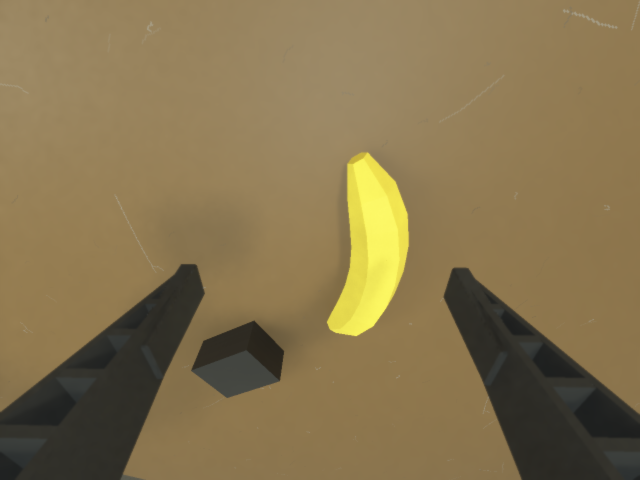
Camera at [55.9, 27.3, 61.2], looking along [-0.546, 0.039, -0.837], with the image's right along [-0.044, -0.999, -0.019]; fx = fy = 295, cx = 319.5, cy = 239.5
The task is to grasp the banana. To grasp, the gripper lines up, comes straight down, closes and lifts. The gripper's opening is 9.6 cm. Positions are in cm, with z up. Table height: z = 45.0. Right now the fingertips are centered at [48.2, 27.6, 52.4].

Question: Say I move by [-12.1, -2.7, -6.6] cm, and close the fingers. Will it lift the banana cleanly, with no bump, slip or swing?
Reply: No
